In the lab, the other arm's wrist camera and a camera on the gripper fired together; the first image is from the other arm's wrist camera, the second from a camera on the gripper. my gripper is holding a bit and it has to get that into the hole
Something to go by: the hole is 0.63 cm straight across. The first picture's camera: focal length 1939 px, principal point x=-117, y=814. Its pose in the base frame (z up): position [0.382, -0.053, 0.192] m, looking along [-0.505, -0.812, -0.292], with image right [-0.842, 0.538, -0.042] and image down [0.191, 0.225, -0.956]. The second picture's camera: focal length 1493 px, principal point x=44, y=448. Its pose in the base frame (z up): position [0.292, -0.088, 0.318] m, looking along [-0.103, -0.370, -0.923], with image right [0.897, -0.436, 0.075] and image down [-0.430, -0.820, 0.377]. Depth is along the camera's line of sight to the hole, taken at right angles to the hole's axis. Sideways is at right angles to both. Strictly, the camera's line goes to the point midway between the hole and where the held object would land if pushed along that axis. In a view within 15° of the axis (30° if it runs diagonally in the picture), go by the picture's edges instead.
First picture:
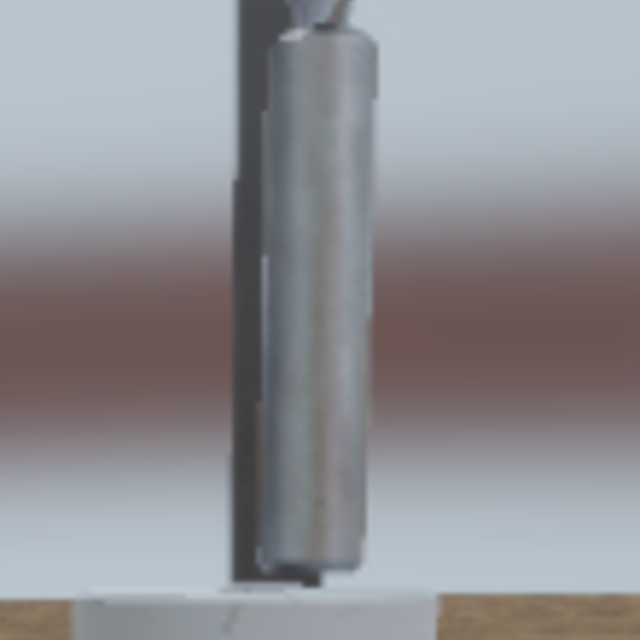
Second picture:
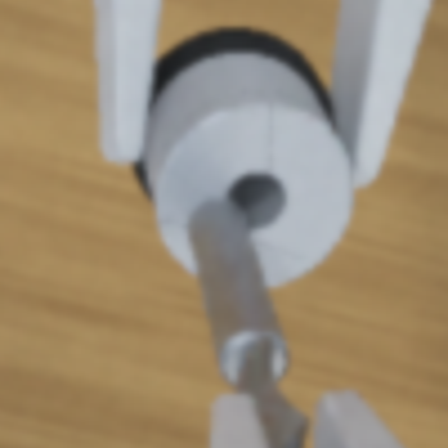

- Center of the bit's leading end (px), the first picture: x=310, y=573
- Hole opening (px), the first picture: x=253, y=590
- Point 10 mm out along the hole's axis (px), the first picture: x=257, y=409
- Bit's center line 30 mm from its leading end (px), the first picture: x=322, y=31
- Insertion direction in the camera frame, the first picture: [0.00, 0.99, 0.14]
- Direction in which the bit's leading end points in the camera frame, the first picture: [0.00, 0.99, 0.12]
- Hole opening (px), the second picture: x=255, y=201
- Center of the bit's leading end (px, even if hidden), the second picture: x=215, y=223
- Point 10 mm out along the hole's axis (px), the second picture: x=270, y=239
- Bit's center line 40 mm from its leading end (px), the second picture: x=273, y=429
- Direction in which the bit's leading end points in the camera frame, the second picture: [-0.02, -0.53, 0.85]
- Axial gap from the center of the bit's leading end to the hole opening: 0.9 mm
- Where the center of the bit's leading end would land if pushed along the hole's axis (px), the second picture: x=214, y=220
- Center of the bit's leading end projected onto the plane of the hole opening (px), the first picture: x=309, y=588
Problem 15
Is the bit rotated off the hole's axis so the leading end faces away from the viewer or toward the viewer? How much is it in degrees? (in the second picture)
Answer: Toward, 1°
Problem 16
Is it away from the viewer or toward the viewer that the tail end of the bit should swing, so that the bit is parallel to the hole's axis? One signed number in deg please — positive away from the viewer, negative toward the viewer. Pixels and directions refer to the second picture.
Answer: -1
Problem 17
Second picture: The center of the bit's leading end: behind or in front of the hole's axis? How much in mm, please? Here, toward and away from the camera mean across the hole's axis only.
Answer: Behind, 0.5 mm
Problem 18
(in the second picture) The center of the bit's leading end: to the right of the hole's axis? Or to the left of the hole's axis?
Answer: Left
